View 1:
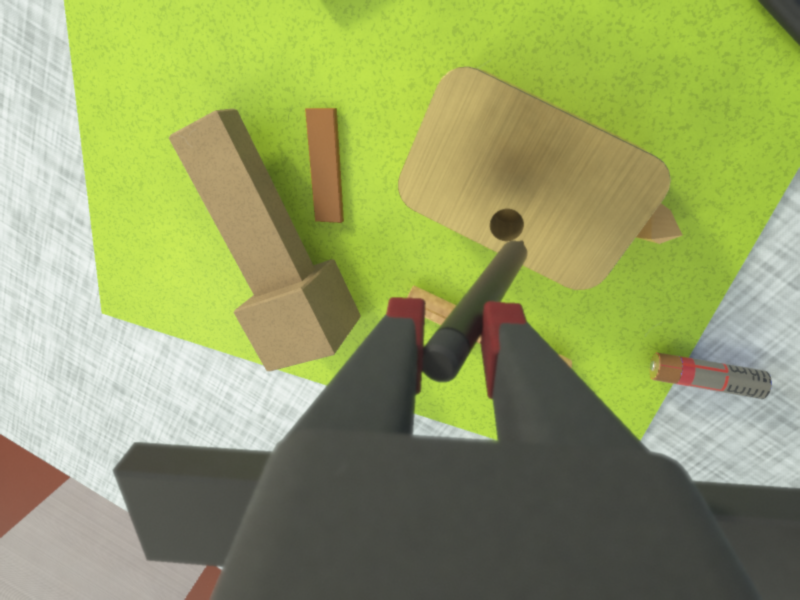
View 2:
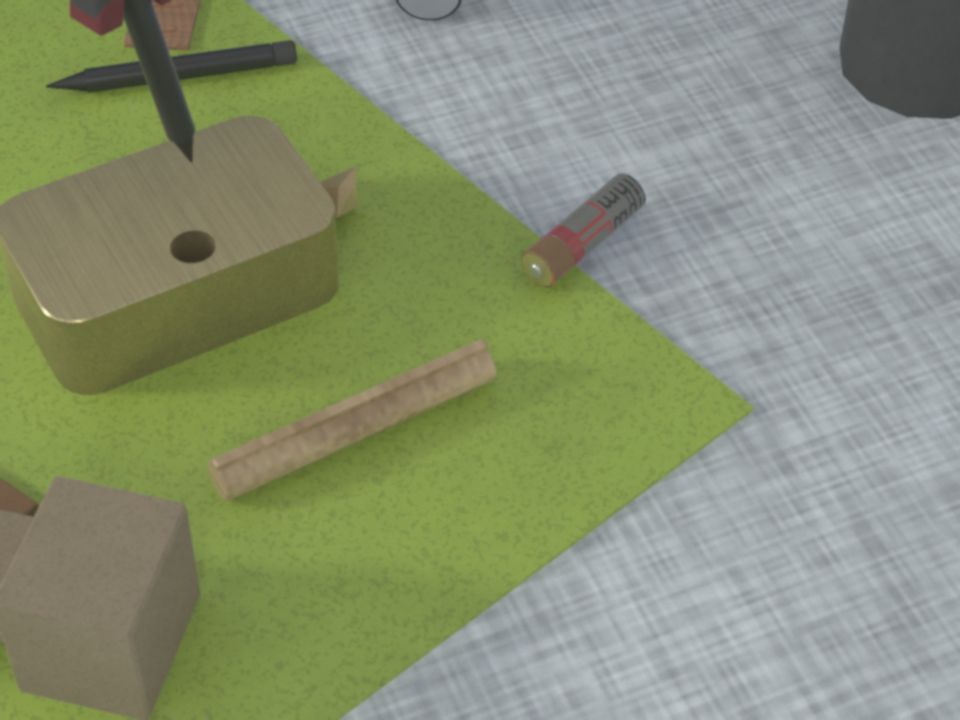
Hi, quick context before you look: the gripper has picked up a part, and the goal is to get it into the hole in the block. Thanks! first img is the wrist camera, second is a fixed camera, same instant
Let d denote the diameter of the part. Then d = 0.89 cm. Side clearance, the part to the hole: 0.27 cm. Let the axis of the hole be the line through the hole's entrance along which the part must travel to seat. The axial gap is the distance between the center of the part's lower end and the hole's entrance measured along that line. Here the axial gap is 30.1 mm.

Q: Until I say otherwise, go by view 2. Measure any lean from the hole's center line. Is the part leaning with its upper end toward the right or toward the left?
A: Its upper end is leaning toward the left.
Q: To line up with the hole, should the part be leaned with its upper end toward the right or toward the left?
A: Its upper end should be leaned toward the right.
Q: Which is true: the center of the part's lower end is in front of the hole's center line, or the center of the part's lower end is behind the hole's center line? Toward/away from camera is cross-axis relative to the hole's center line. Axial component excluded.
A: behind
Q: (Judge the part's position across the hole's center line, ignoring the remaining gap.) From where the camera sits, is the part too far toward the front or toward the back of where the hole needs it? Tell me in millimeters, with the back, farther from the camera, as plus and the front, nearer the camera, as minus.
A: +6.4 mm
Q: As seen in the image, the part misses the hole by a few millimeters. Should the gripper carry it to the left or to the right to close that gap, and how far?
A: To the left, 2.9 mm
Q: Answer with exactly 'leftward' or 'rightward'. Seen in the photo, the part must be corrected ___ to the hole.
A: leftward
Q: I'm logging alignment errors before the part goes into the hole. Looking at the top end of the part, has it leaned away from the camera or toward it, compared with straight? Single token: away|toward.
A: toward
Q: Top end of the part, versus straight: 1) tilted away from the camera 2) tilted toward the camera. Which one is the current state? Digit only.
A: 2
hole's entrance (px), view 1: (506, 225)
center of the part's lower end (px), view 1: (522, 241)
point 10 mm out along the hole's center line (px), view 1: (505, 231)
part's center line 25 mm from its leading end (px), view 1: (507, 263)
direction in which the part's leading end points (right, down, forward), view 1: [0.41, -0.38, 0.83]
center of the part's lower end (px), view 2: (191, 161)
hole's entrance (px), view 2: (192, 246)
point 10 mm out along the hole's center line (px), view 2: (189, 224)
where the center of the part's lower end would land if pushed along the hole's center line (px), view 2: (200, 231)
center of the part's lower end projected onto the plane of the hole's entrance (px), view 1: (522, 219)
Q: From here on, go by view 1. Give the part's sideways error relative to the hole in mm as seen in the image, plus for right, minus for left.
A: +6.5 mm
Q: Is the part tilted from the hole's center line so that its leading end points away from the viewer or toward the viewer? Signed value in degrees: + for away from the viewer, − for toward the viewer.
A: 1
